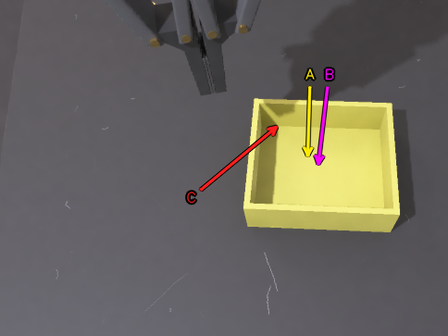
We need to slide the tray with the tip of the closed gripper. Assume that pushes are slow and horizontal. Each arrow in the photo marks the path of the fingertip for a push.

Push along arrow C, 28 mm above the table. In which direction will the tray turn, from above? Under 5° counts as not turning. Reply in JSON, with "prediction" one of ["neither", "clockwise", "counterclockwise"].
{"prediction": "clockwise"}
